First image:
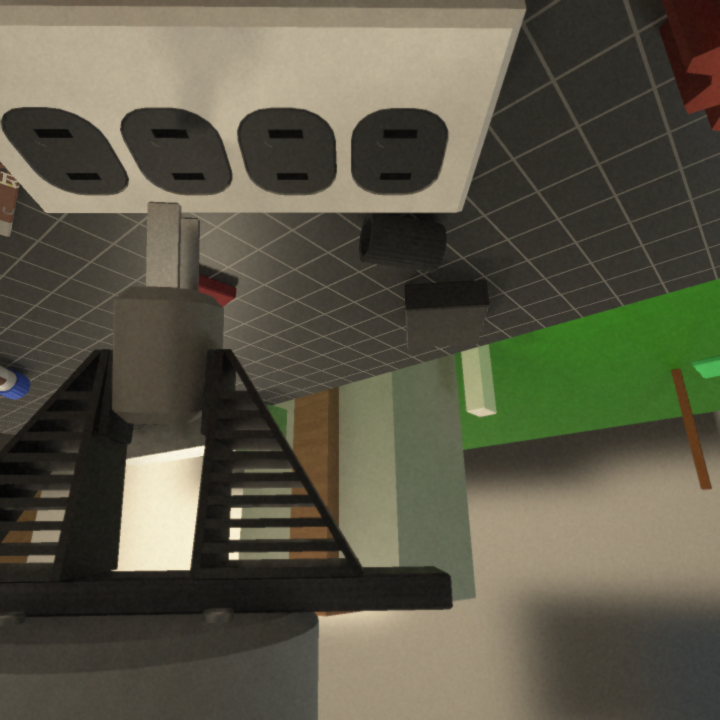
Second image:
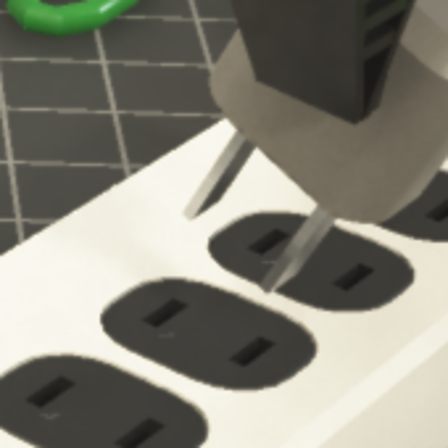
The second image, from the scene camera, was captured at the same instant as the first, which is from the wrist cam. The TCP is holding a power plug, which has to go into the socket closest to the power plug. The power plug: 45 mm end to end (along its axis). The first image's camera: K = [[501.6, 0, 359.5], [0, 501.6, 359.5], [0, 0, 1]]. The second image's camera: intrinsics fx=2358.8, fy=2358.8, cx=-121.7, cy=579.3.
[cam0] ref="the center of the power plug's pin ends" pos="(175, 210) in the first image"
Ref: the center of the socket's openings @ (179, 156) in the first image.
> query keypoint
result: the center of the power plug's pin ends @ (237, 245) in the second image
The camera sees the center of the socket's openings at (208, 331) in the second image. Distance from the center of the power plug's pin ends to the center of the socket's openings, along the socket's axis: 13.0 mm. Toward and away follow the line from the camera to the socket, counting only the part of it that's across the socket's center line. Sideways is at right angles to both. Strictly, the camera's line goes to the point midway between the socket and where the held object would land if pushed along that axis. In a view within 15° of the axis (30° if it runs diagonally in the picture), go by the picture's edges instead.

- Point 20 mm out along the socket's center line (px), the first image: (168, 232)
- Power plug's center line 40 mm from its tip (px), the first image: (171, 395)
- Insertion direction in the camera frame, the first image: [-0.01, -0.93, 0.36]
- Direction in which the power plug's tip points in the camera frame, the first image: [0.04, -1.00, -0.04]
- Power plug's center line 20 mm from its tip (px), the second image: (317, 130)
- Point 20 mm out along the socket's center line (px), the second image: (231, 186)
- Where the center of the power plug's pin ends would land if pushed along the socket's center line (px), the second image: (222, 338)
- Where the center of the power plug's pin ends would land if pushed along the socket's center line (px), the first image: (182, 163)

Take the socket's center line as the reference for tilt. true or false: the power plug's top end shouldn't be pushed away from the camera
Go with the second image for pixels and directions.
false

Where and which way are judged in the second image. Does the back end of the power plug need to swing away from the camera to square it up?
Yes

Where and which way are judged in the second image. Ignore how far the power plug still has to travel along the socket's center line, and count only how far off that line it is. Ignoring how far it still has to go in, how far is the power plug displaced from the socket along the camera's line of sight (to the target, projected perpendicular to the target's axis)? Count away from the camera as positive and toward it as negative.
-1.0 mm

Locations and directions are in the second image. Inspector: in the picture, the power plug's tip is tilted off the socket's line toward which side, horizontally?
Left

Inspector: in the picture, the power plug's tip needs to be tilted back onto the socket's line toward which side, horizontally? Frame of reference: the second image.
Right

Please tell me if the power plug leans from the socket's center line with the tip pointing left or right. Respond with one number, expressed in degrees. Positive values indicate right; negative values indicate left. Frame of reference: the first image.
-7

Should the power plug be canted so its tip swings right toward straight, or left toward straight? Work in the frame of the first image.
Right

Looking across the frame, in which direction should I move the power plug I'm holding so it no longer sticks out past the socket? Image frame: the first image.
To the left.

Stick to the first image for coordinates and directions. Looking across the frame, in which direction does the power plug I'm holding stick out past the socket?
To the right.

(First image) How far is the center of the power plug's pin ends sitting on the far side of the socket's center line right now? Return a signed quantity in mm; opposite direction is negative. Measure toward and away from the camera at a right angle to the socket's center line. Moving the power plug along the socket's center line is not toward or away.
1.9
